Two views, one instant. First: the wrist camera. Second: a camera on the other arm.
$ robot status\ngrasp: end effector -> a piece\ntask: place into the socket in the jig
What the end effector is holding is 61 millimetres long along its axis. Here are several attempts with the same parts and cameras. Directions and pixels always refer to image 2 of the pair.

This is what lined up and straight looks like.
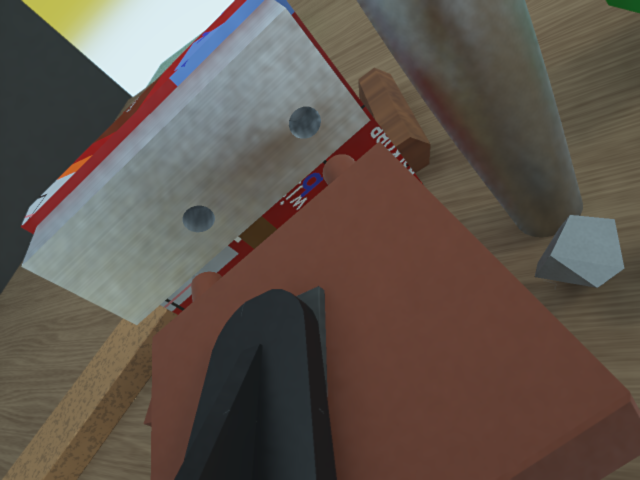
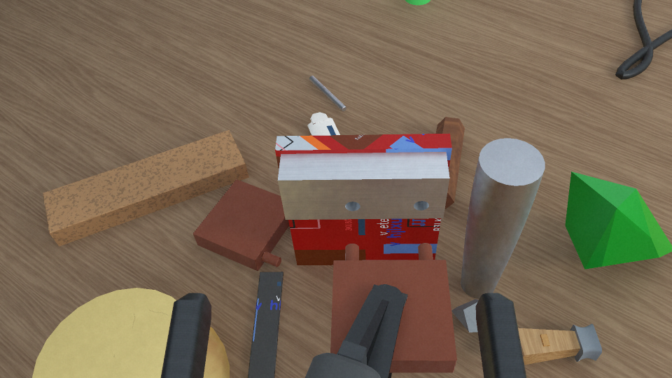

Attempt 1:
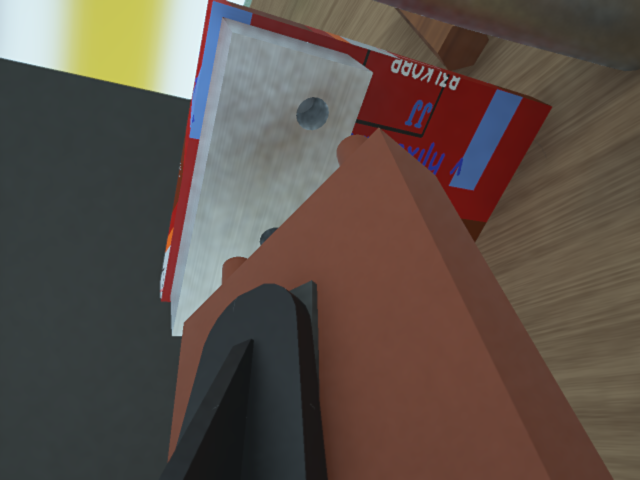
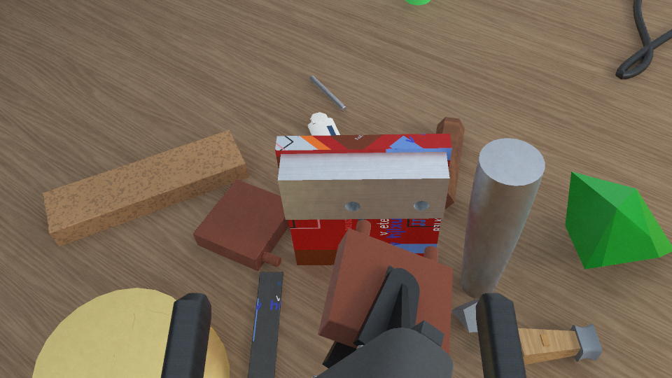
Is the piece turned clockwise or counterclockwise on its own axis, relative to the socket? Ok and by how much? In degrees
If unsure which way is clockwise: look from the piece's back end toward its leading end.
22.5° clockwise
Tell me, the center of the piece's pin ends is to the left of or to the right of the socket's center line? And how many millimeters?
4.9 mm right
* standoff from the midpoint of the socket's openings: 24.6 mm

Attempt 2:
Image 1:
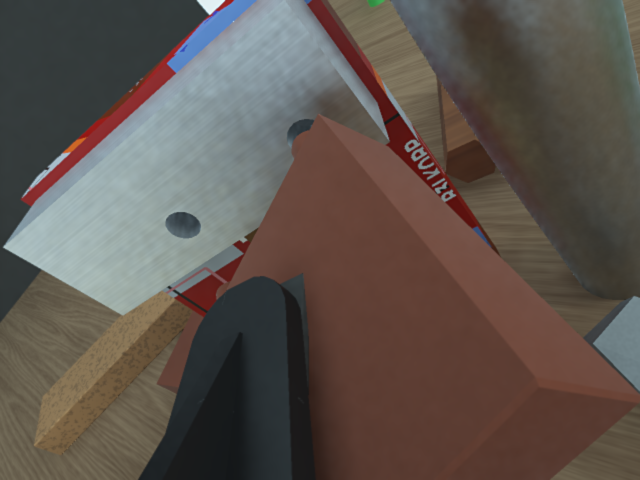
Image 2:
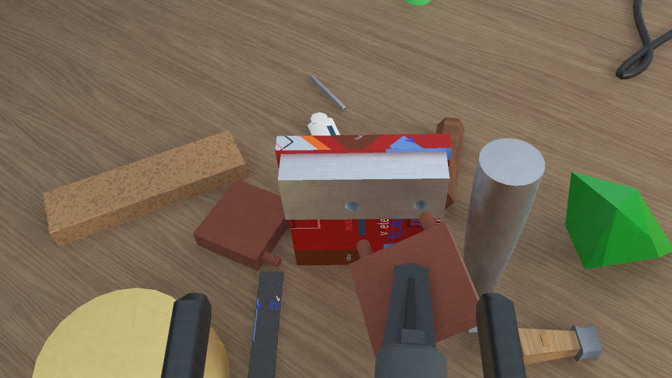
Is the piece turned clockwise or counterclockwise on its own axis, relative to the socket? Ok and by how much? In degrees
22.4° counterclockwise
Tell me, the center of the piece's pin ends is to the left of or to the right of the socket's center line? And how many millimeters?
2.8 mm right
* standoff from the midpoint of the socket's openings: 10.4 mm

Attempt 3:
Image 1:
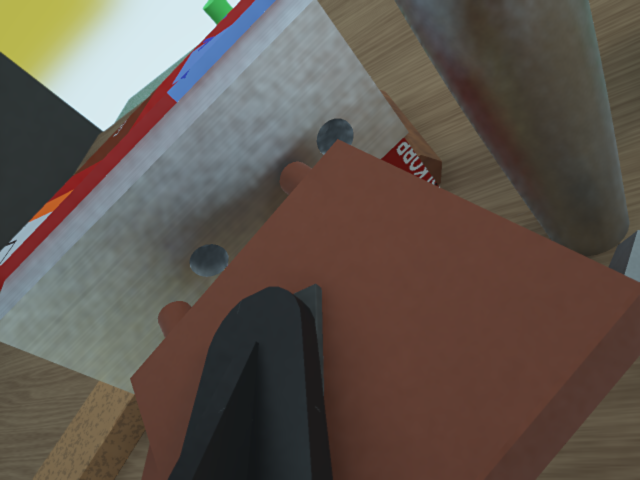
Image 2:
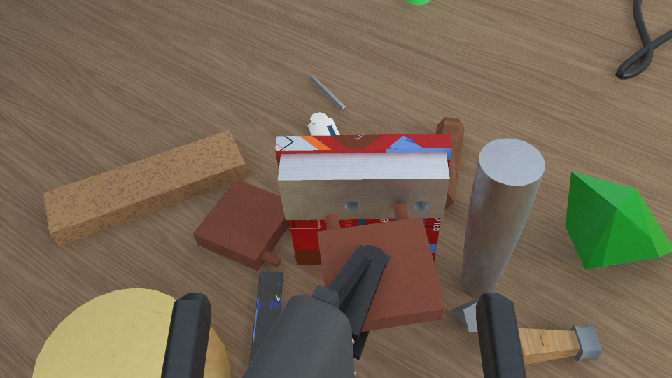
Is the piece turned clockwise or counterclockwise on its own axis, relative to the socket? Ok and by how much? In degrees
0.0°
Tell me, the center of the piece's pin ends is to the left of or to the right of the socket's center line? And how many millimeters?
10.9 mm left
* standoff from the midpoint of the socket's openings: 3.4 mm

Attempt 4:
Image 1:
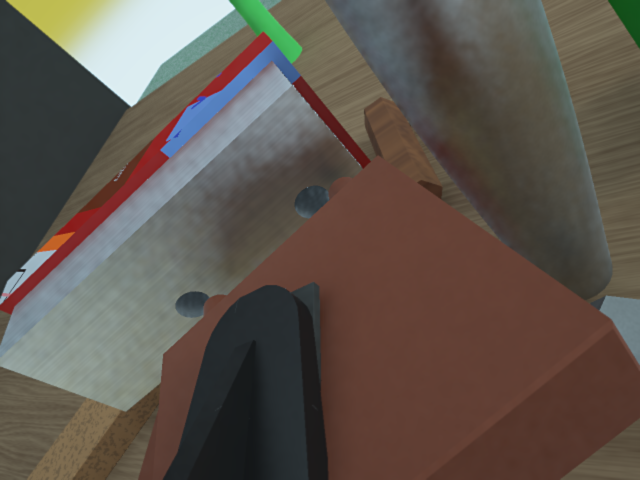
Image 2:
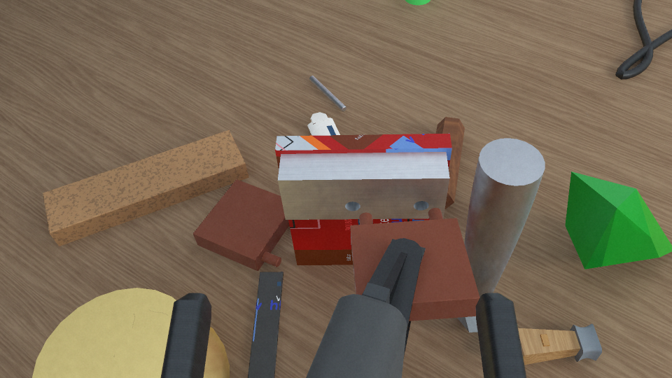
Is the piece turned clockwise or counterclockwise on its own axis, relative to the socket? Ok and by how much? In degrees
0.0°
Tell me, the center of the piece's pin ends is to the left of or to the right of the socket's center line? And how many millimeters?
6.5 mm right
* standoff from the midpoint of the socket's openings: 4.8 mm

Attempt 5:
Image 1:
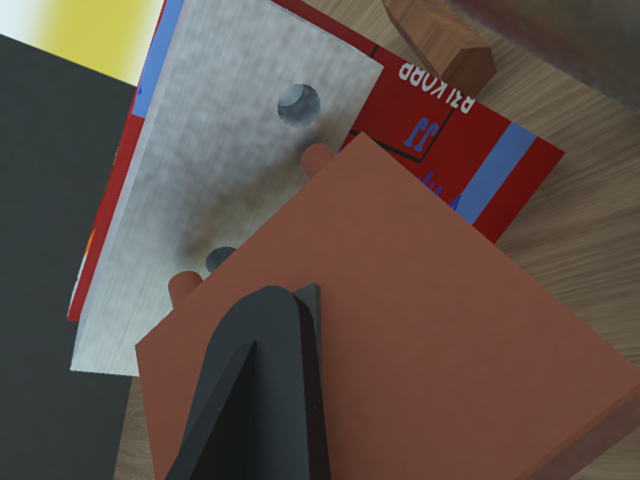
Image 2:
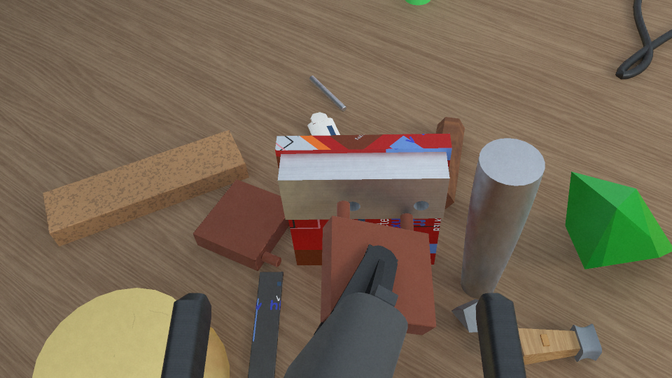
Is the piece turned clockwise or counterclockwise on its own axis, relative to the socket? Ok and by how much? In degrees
23.5° clockwise
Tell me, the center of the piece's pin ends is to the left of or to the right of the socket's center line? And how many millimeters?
5.9 mm left
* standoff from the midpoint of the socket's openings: 2.3 mm
